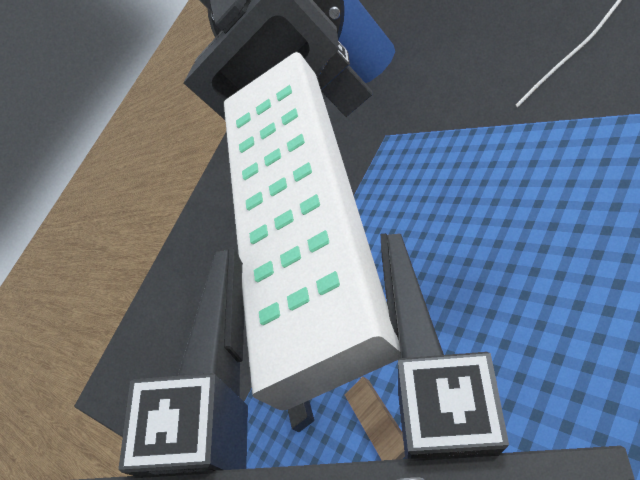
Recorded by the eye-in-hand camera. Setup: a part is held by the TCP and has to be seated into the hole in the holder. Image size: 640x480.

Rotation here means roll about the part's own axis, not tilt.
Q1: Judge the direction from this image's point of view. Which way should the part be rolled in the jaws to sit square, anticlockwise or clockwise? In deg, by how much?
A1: 24.3° clockwise
